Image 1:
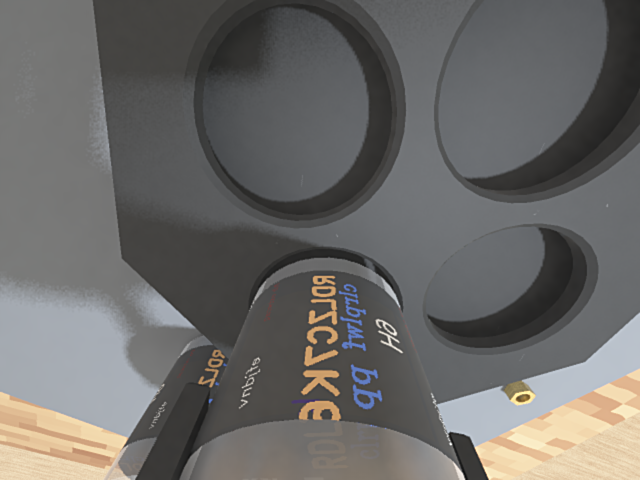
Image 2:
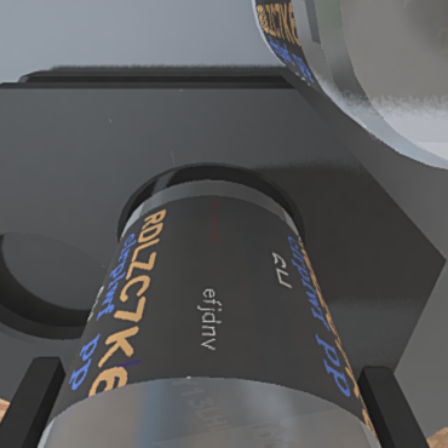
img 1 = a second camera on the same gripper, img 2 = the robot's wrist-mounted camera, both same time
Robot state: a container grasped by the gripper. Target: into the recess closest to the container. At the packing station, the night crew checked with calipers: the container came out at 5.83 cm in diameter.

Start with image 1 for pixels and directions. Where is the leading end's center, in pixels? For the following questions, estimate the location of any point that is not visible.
(325,317)
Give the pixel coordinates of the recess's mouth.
(325,314)
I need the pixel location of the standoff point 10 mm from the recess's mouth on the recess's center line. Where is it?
(325,333)
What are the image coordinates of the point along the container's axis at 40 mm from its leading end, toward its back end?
(323,428)
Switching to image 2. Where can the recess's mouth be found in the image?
(210,245)
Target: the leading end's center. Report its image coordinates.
(210,252)
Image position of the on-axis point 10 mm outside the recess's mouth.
(209,267)
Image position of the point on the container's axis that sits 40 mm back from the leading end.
(209,387)
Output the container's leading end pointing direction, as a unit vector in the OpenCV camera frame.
[0.02, -0.44, 0.90]
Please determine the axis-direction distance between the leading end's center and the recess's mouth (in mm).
3 mm
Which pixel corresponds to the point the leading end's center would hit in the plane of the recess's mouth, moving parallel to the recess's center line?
(210,246)
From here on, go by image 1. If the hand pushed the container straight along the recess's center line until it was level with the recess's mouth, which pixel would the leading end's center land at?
(325,313)
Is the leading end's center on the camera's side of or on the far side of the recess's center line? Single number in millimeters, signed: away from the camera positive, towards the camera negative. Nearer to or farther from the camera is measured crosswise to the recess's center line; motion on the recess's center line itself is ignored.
-1
